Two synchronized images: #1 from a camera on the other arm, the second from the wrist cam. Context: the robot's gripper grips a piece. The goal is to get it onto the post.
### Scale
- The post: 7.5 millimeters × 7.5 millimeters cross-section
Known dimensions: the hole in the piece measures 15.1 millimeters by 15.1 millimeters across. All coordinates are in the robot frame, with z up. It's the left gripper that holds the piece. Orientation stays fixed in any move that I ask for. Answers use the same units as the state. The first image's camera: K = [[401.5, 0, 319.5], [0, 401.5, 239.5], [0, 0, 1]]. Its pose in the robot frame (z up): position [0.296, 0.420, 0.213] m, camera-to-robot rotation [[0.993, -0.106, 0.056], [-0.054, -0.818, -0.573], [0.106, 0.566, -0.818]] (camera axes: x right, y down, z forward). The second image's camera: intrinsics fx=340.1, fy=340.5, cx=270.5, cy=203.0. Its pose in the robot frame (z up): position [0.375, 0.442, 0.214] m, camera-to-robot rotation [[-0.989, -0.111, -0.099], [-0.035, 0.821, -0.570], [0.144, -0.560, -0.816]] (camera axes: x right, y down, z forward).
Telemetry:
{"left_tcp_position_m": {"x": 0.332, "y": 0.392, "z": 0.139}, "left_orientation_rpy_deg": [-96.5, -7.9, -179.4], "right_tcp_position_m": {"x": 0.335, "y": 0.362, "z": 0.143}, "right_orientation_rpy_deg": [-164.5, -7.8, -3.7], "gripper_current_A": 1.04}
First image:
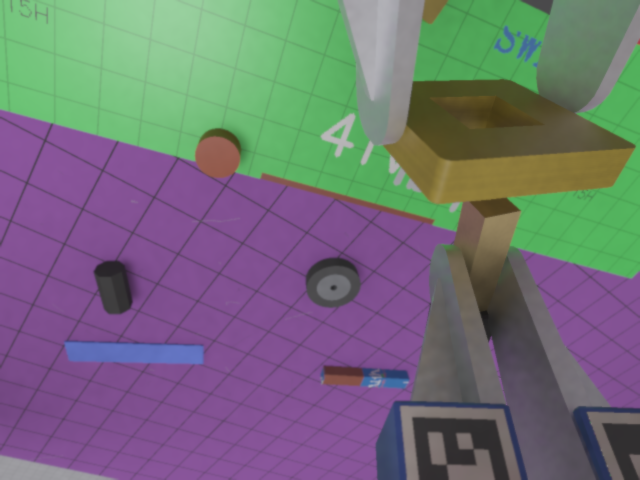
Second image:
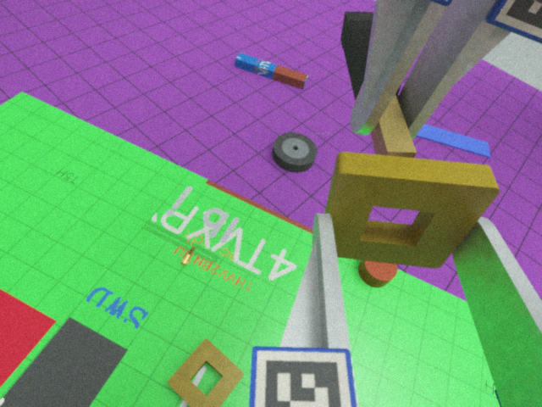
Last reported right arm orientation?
[-164.5, -7.8, -3.7]
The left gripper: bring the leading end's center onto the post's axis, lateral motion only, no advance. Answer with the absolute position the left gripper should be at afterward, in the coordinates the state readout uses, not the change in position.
{"x": 0.333, "y": 0.391, "z": 0.149}
